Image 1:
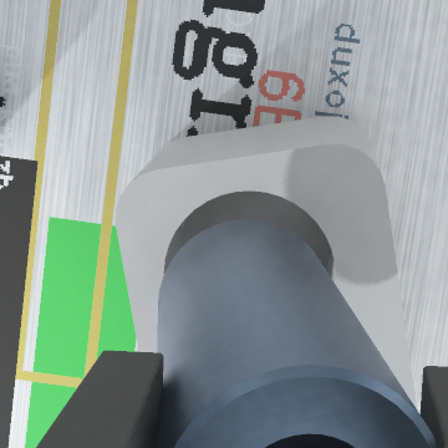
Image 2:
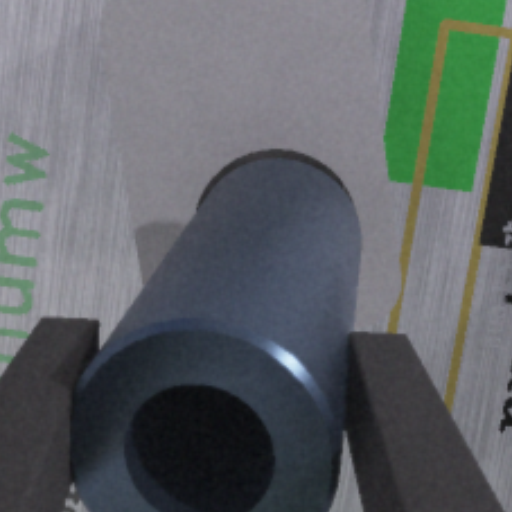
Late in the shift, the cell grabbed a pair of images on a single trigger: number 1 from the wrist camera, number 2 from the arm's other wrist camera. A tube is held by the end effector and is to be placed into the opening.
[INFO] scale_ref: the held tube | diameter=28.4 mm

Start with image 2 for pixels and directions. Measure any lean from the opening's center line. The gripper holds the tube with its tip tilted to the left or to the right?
The tip is tilted to the right.
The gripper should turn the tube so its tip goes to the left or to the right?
So the tip goes to the left.
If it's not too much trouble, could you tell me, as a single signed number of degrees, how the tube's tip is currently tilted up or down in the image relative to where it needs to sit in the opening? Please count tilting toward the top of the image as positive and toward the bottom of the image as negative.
+2°
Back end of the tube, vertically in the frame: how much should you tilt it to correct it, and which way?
2°, up
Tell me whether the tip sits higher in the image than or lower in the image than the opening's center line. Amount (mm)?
Higher, 2 mm
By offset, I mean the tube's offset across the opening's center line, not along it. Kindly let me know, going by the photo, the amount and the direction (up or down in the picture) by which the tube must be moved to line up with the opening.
Down, 2 mm
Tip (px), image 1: (245, 304)
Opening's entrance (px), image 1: (249, 275)
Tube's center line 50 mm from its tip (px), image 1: (278, 418)
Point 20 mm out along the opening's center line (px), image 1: (242, 309)
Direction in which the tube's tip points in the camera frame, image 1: [-0.15, -0.13, 0.98]
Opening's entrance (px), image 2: (275, 229)
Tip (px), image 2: (278, 239)
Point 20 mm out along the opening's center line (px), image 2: (279, 261)
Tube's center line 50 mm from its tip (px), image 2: (234, 359)
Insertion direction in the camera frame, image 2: [0.00, -0.16, 0.99]
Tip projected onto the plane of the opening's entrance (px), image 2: (276, 221)
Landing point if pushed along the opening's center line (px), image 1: (249, 283)
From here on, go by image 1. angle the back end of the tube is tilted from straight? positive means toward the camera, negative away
+3°
